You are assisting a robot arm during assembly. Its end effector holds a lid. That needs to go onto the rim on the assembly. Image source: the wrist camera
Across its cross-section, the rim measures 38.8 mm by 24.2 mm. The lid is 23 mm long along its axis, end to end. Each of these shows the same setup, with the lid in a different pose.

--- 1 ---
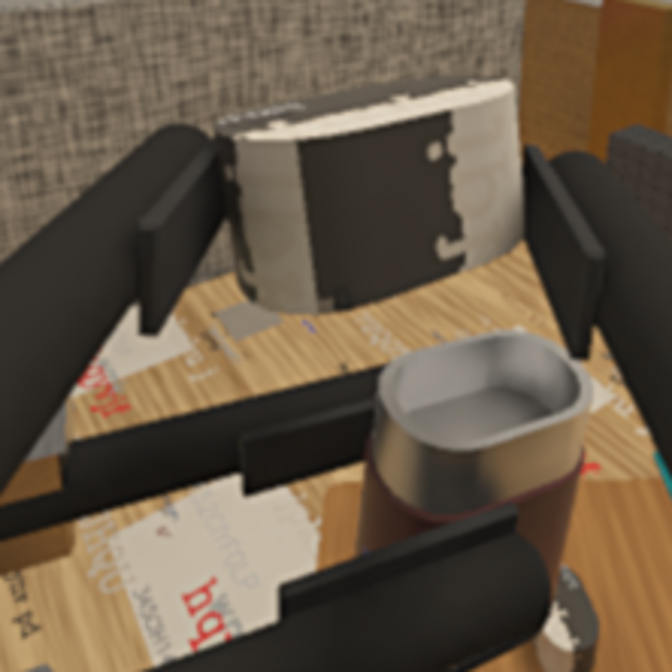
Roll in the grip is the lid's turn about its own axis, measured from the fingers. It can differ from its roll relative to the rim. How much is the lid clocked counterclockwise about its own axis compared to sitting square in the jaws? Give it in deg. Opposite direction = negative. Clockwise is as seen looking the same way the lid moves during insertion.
29.8

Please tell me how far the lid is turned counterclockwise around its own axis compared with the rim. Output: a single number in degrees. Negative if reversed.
2.9

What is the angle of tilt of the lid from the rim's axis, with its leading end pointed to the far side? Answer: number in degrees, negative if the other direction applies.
-5.8
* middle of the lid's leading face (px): [386, 251]
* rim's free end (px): [488, 382]
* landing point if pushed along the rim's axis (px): [367, 412]
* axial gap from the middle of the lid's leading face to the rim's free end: 29 mm

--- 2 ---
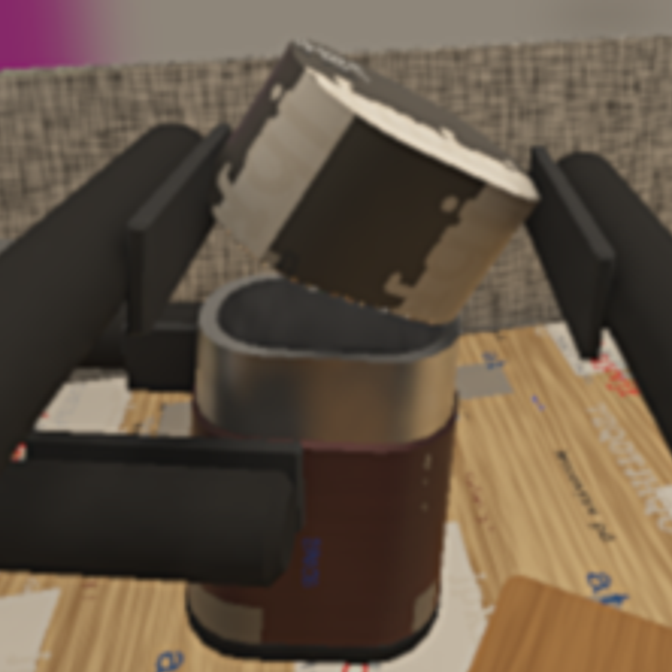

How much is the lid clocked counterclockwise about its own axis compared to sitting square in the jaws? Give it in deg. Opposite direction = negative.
24.2

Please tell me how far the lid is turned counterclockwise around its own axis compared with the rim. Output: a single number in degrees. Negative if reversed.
24.3
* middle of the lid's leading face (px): [338, 242]
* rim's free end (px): [333, 312]
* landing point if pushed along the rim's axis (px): [334, 313]
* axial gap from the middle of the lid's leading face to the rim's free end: 11 mm
